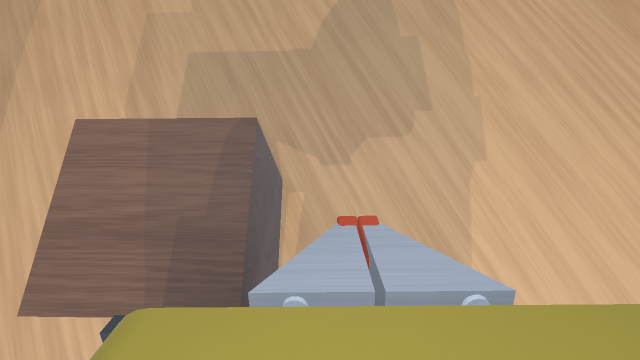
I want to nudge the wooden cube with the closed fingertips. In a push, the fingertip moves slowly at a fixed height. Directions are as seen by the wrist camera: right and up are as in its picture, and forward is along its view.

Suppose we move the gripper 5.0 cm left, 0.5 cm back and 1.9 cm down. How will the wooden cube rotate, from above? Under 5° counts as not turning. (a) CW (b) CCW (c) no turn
a

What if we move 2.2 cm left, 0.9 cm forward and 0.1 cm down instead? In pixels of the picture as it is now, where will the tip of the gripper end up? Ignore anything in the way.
(300, 229)

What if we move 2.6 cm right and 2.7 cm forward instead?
(408, 221)
